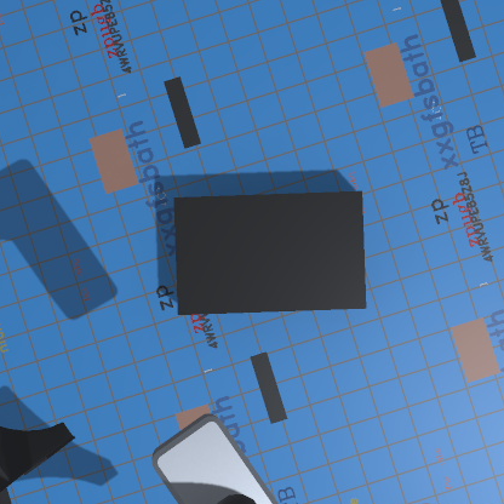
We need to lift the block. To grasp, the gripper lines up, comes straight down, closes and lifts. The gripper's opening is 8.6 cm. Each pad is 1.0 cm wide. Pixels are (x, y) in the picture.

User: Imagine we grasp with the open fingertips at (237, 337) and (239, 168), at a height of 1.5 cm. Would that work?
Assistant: Yes.
